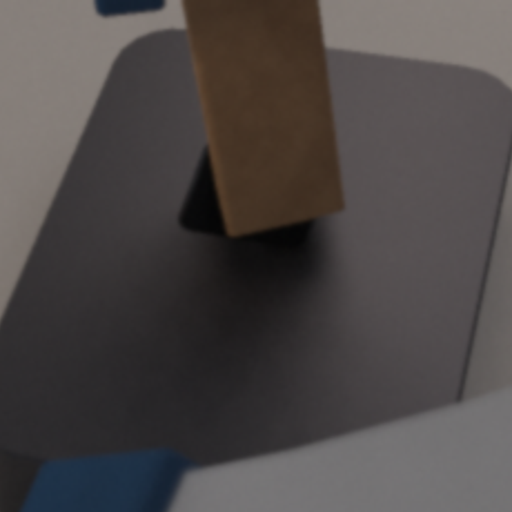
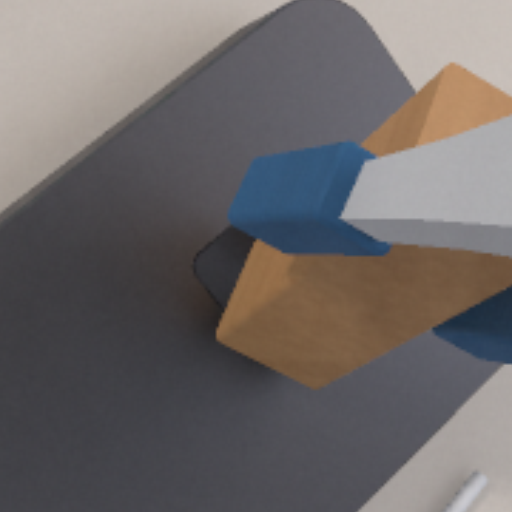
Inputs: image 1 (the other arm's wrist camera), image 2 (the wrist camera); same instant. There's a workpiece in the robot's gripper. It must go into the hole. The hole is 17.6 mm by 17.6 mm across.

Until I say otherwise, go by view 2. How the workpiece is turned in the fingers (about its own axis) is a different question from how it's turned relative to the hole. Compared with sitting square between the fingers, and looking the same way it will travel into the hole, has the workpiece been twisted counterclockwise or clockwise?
clockwise
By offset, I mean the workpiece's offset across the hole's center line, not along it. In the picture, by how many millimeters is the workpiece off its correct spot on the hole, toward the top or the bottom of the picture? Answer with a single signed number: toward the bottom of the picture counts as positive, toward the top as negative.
+5.3 mm
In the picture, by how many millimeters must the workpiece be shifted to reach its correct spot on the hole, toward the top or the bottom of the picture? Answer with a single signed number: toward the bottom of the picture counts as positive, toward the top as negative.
-5.3 mm
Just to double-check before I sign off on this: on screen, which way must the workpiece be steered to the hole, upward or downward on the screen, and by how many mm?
Upward, 5.3 mm
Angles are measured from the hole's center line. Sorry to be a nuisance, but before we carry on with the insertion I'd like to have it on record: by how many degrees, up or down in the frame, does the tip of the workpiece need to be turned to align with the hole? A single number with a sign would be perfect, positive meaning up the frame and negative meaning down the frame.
+18°
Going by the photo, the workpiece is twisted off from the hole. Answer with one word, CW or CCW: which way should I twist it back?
CW
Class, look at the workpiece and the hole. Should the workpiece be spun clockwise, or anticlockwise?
clockwise
